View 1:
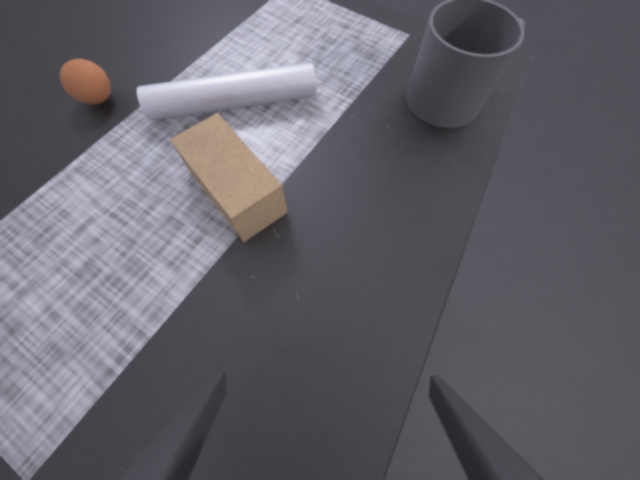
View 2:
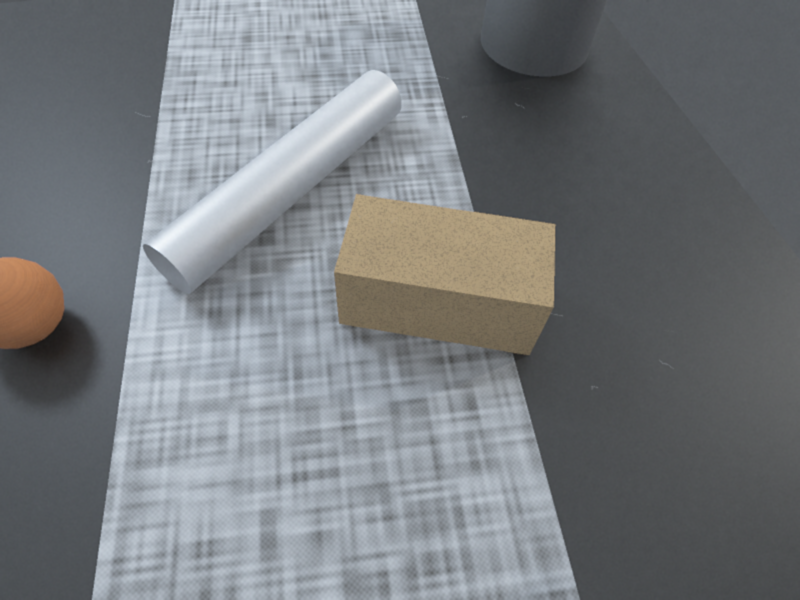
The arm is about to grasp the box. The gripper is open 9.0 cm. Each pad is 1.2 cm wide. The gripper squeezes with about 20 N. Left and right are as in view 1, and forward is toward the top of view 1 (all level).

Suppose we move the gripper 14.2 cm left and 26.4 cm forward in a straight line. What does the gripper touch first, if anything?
Nothing
